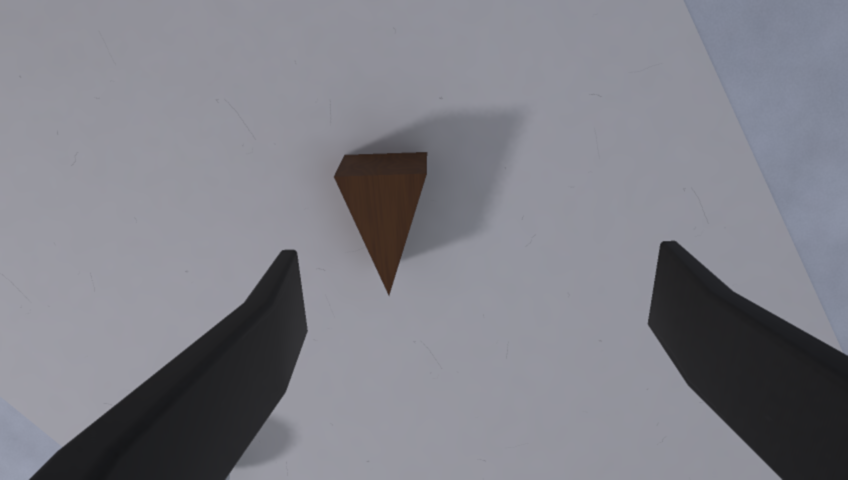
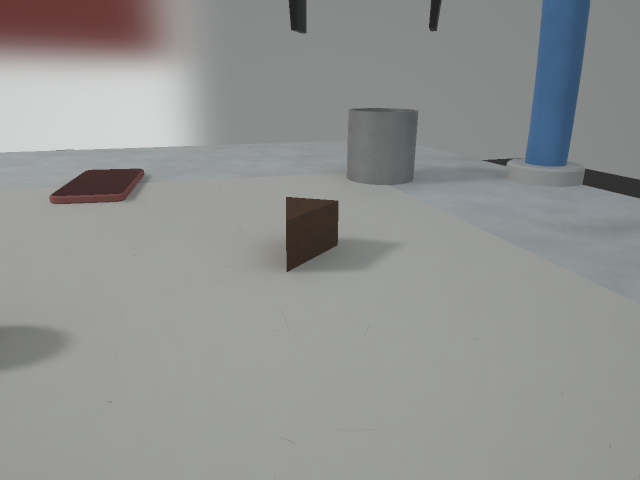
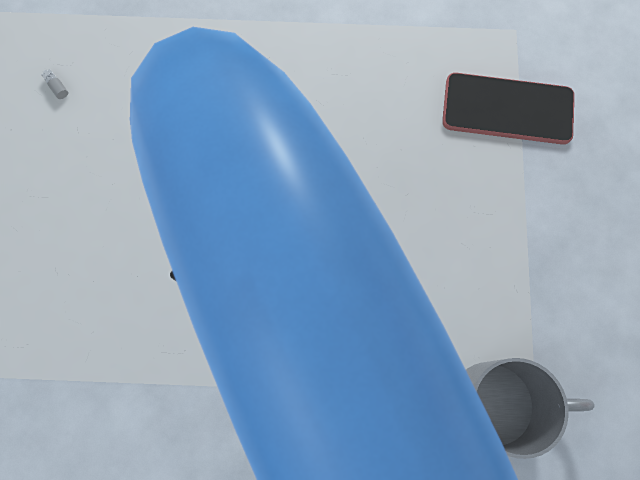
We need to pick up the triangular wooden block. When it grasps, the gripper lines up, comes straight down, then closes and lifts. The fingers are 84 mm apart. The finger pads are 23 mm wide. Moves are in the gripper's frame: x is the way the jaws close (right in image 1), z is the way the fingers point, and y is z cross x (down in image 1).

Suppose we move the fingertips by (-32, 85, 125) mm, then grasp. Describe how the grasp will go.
The fingers miss it, and close on air.

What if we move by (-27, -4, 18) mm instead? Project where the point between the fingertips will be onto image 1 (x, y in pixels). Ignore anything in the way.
(370, 244)

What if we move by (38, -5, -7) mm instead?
(648, 282)

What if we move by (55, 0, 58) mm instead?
(627, 198)

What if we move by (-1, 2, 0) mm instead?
(474, 294)
